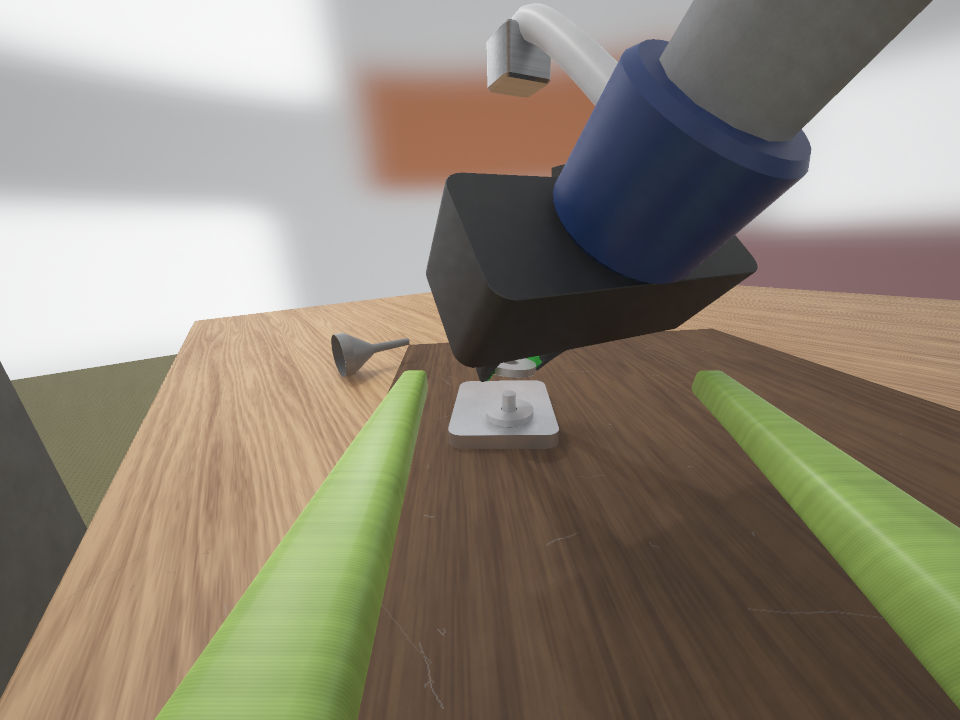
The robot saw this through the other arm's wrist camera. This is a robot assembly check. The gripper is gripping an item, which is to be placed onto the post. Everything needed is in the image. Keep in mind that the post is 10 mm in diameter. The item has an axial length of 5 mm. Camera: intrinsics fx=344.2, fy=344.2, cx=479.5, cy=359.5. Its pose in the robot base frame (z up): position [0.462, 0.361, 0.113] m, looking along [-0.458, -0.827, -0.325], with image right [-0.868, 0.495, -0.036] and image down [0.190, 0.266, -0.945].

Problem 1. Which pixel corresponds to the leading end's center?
(509, 369)
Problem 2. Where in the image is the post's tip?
(508, 393)
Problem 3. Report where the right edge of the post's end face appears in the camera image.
(515, 393)
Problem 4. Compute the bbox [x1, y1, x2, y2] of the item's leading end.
[484, 362, 535, 377]
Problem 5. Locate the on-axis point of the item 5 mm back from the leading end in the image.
(510, 362)
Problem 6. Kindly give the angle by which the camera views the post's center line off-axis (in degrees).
65 degrees
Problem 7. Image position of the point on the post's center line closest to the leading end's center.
(508, 368)
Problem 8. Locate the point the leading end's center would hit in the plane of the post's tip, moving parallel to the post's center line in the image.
(509, 394)
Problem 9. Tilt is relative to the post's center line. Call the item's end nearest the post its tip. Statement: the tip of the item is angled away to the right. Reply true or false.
false
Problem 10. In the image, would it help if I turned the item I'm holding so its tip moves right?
Yes
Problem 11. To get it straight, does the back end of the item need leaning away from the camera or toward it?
Toward the camera
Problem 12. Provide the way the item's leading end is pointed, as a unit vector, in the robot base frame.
[0.13, -0.01, -0.99]
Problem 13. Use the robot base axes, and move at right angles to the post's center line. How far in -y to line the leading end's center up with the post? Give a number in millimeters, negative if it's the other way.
1.6
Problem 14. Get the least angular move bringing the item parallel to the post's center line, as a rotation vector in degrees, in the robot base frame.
[1, 7, 0]
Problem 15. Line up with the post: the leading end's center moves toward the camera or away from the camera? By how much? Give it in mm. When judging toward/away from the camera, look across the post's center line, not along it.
Away, 1.4 mm
